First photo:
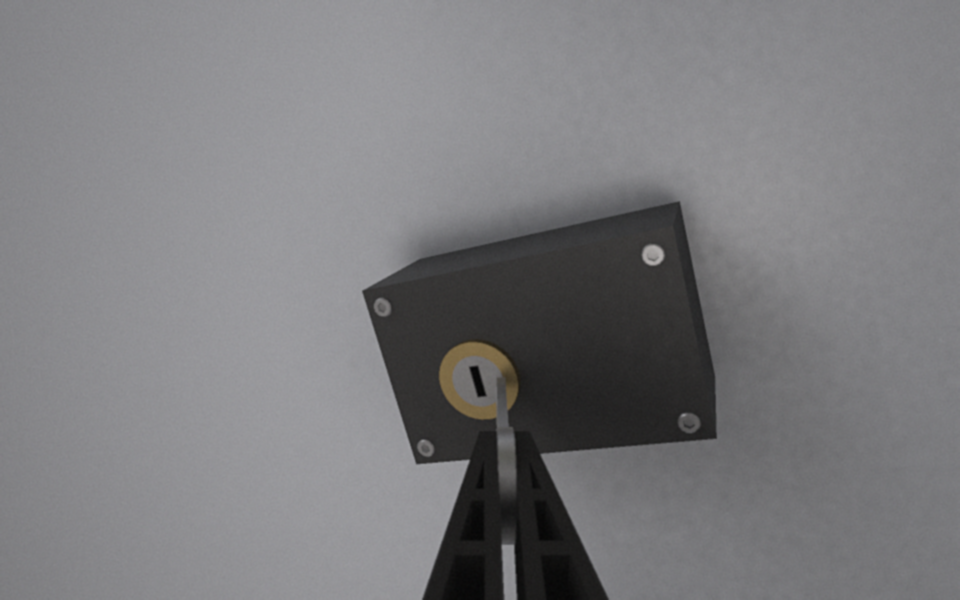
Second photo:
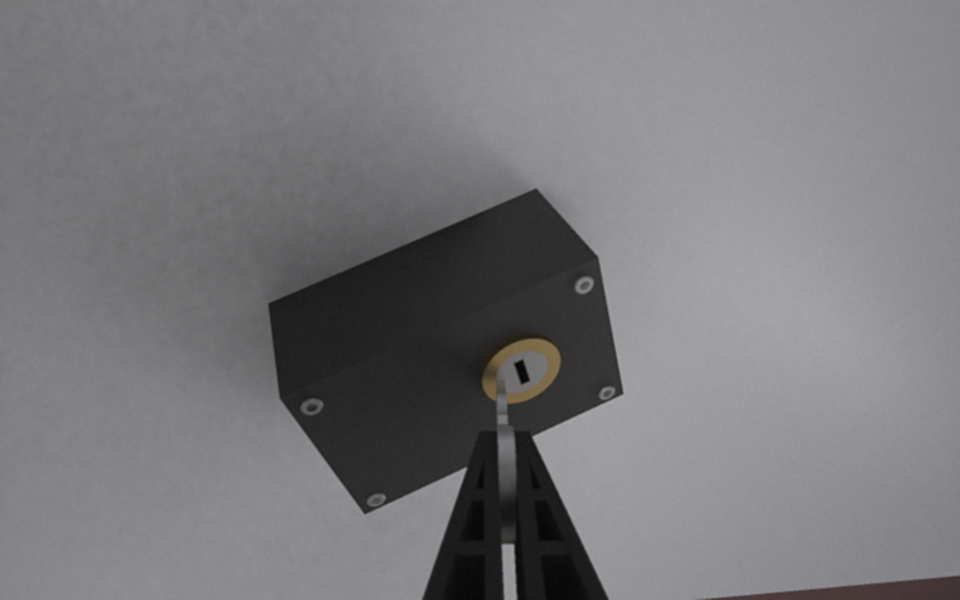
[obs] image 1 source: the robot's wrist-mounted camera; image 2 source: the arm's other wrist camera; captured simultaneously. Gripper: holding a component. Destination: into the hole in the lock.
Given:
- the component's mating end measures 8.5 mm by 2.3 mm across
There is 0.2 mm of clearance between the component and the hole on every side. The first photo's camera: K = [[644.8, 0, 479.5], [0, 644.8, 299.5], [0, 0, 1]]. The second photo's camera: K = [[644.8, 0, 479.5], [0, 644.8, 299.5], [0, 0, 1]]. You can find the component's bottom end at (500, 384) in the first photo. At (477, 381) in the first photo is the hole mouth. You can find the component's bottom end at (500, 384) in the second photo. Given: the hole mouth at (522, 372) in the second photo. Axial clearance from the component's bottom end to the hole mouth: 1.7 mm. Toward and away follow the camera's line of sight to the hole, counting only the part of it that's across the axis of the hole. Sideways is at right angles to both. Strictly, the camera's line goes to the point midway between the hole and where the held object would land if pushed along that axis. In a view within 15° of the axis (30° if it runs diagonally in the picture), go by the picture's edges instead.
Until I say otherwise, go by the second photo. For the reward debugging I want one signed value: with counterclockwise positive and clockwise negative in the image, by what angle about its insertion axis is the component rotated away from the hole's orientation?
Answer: -17°
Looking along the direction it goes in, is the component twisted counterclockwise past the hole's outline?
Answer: No.
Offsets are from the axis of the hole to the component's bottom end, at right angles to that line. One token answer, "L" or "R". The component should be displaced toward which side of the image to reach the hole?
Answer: R
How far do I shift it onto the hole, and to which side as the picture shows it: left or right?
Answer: 6.5 mm to the right
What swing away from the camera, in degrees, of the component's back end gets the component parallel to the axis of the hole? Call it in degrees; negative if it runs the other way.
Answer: 16
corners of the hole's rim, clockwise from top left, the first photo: (468, 366), (478, 365), (487, 396), (477, 397)
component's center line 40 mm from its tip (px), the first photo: (505, 496)
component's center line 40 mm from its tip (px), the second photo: (505, 495)
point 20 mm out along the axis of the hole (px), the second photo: (552, 426)
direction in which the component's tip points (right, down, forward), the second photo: [0.00, -0.45, 0.89]
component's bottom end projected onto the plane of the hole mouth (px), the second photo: (498, 379)
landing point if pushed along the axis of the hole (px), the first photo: (502, 382)
